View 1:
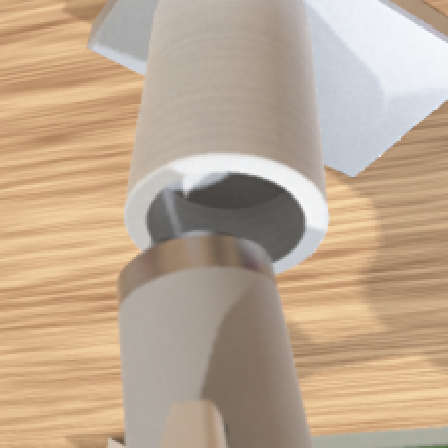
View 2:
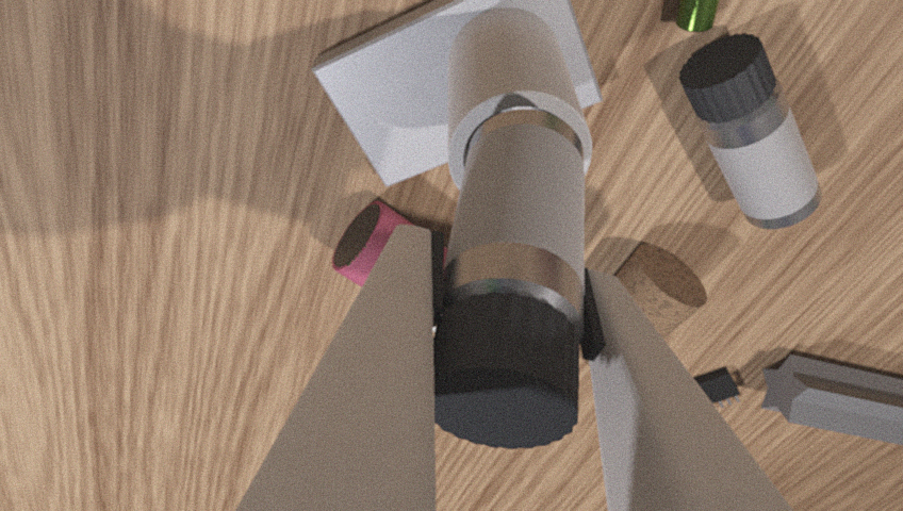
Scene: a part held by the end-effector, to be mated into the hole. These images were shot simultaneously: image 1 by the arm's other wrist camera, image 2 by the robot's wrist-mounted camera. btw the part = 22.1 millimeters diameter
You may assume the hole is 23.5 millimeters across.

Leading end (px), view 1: x=193, y=266
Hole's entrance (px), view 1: x=226, y=225
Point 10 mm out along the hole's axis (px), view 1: x=224, y=284
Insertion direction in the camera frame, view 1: [0.02, -0.70, 0.71]
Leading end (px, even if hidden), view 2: x=526, y=151
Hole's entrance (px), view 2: x=519, y=158
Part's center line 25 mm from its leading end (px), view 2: x=516, y=242
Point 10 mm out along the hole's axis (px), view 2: x=524, y=185
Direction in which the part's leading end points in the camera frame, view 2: [0.15, -0.72, 0.68]
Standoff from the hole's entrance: 5.7 mm
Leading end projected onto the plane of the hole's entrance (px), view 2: x=523, y=137
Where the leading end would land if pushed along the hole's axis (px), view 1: x=195, y=234
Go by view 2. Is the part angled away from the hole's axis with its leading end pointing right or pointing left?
Right
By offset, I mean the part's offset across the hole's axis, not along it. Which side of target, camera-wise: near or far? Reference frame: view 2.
Near.
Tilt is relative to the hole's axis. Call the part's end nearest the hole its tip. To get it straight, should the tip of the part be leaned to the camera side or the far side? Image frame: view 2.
Lean it 4° to the far side.
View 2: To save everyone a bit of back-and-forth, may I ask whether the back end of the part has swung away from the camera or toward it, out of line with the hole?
Away
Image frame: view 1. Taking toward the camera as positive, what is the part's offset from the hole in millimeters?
-2.5 mm
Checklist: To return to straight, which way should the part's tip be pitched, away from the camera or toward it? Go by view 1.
The tip should be pitched 4° away from the camera.
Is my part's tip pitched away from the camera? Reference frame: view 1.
No.
